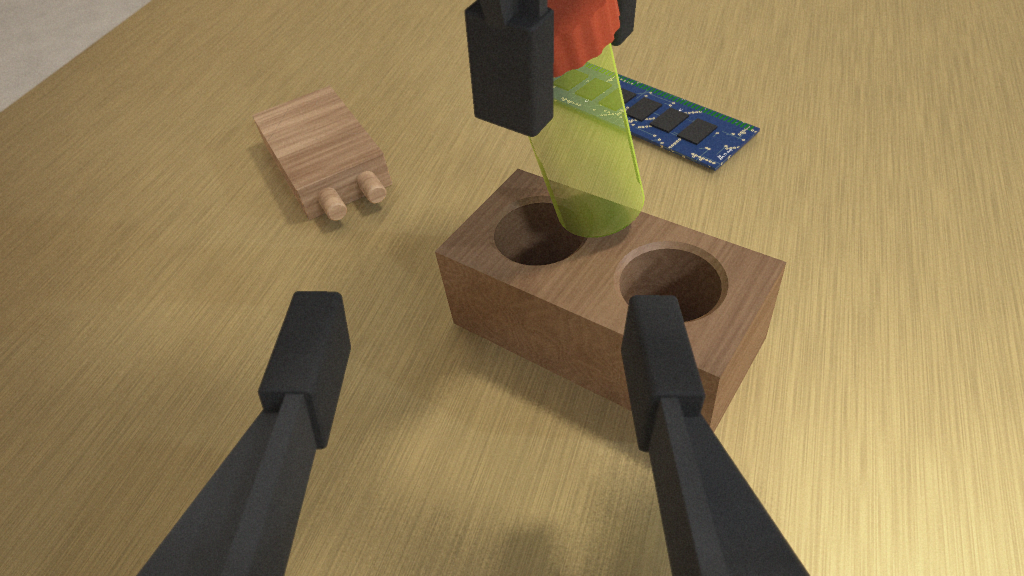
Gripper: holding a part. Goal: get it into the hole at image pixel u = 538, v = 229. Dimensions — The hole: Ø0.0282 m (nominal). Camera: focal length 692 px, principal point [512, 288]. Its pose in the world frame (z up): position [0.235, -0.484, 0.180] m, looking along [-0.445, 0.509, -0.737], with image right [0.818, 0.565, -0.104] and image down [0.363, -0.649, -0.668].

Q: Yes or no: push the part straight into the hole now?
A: No. Tilt the part's rear end 11 deg right and 5 deg to the far side, pivoting on its tip. Shift the part 1.92 cm left and 0.30 cm to the near side. Then slide it straight in.
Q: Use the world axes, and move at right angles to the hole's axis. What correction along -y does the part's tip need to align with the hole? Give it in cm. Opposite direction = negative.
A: 1.31
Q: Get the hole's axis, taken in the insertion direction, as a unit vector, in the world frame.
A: [0.00, 0.00, -1.00]
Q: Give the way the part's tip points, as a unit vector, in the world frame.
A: [0.12, 0.17, -0.98]
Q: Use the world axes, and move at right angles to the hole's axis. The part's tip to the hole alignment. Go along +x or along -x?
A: -x
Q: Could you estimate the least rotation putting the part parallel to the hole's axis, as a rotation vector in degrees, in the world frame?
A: [-10, 7, 0]
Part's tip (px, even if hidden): [600, 205]
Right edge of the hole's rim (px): [584, 226]
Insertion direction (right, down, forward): [0.10, 0.67, 0.74]
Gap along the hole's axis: 0.52 cm
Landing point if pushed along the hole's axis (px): [600, 218]
